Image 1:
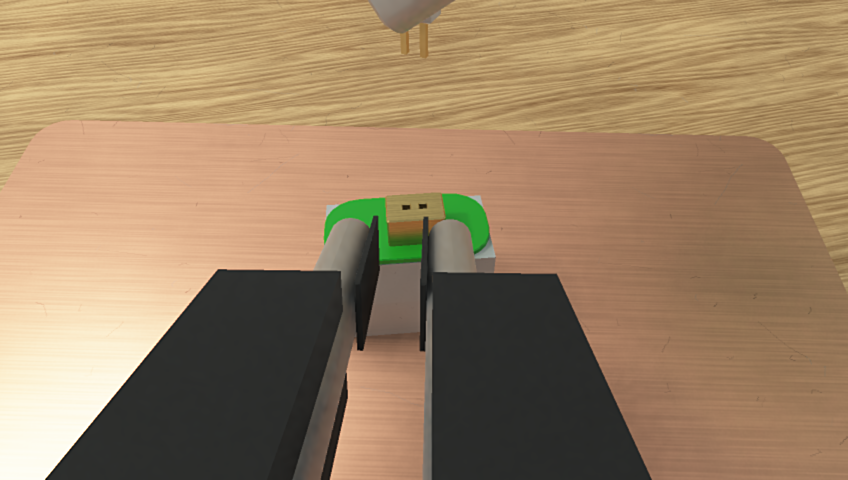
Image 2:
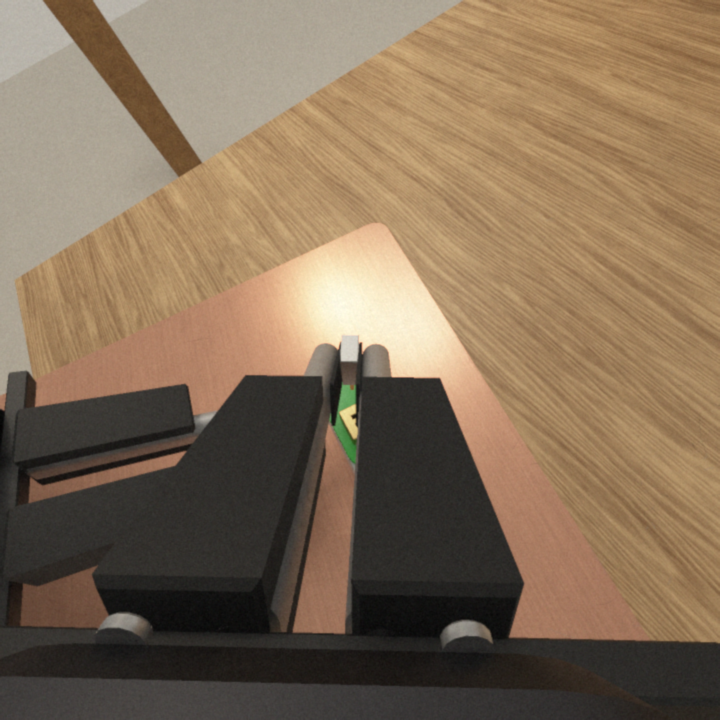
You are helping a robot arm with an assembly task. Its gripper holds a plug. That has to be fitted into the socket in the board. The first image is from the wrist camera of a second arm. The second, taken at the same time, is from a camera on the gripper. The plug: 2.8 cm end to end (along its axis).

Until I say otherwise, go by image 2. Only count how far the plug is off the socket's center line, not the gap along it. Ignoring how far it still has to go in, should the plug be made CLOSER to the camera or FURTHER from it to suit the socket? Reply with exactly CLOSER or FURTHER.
FURTHER

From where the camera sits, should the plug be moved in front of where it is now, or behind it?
behind

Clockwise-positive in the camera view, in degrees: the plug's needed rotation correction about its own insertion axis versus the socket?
-29.6°

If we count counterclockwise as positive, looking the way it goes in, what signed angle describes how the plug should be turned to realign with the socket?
29.6°
